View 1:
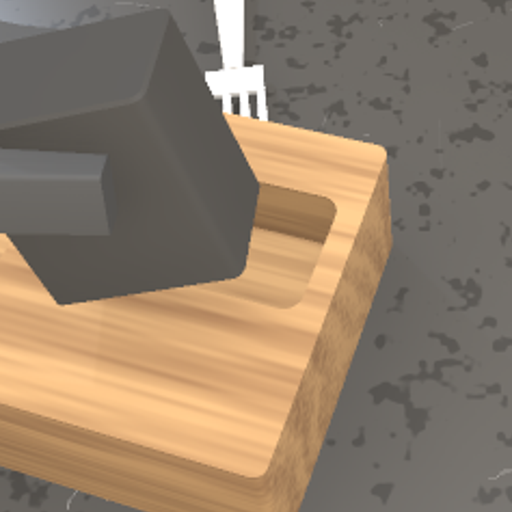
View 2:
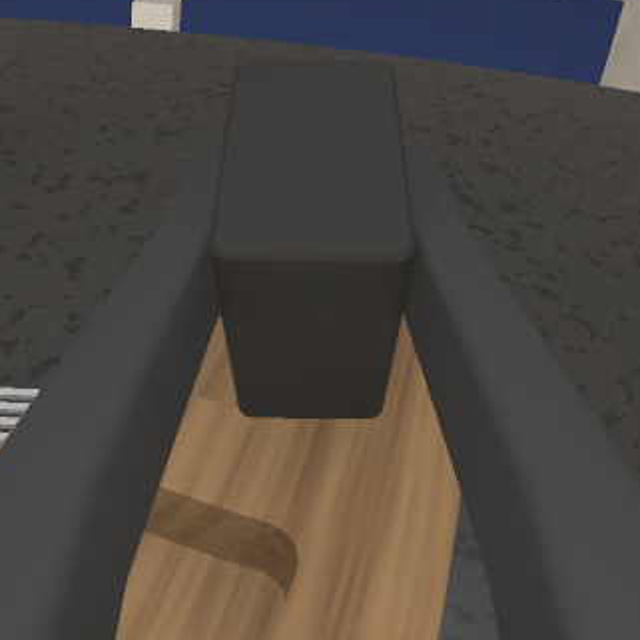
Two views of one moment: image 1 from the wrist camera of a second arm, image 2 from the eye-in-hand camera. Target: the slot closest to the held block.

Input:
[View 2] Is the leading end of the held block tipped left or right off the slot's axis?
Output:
Right
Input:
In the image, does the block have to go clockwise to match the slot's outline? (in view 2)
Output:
Yes.
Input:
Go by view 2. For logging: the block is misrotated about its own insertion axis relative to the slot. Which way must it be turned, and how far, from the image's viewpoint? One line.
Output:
clockwise 15 degrees
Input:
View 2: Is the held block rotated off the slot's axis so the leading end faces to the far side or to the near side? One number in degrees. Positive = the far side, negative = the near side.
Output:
15
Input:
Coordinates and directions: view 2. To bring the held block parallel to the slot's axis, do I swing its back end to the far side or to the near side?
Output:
Far side
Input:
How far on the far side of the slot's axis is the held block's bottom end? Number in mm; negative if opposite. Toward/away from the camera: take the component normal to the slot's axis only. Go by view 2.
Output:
-10
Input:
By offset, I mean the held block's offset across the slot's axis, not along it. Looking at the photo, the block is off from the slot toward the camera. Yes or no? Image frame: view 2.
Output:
Yes
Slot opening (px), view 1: [224, 231]
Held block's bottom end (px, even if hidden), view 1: [160, 243]
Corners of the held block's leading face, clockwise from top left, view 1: [88, 213], [259, 184], [242, 277], [58, 305]
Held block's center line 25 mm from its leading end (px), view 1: [114, 169]
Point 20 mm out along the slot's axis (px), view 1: [212, 182]
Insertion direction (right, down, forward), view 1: [0.05, 0.69, 0.72]
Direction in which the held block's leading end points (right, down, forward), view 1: [0.30, 0.75, 0.59]
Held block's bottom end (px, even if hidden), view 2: [311, 324]
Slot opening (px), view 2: [250, 328]
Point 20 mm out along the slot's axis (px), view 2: [257, 265]
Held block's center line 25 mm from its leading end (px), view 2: [312, 254]
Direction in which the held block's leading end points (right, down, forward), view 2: [-0.01, 0.70, 0.71]
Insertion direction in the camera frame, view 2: [-0.13, 0.85, 0.50]
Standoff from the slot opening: 14 mm
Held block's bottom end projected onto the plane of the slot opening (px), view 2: [303, 367]
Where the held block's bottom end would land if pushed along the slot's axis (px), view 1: [171, 276]
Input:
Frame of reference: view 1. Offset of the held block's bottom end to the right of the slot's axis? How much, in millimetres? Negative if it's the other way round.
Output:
-15
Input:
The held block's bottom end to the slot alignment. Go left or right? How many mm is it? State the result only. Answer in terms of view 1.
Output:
15 mm right
